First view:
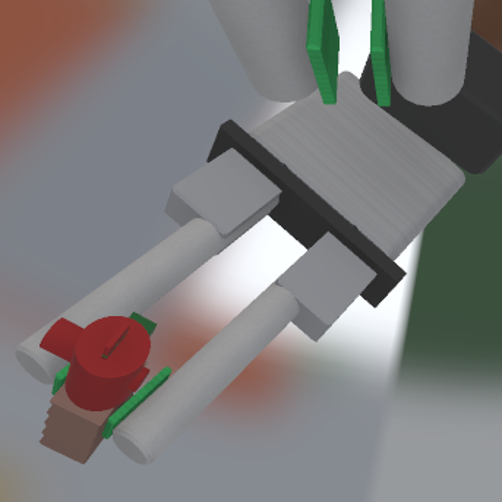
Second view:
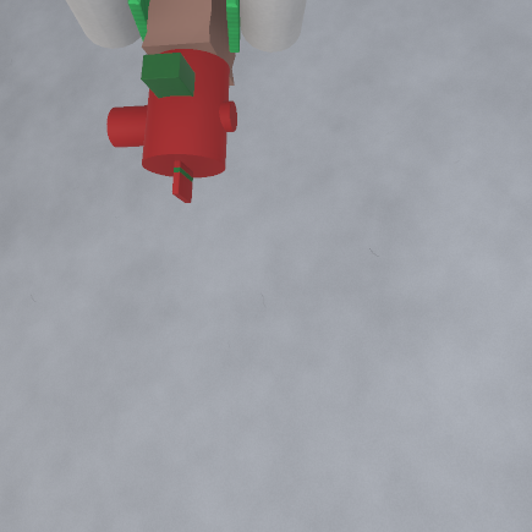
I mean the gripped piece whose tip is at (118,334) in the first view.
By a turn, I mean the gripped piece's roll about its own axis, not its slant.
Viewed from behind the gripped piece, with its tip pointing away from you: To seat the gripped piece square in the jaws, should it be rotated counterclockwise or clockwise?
Counterclockwise
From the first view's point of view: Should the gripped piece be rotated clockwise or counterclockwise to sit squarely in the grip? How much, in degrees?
Clockwise, 12 deg
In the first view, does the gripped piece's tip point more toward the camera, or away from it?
Toward
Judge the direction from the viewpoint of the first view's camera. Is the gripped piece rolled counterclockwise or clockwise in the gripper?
Counterclockwise
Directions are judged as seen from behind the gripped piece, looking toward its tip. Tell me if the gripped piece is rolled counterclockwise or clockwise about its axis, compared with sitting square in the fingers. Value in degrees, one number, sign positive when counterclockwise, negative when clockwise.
-12
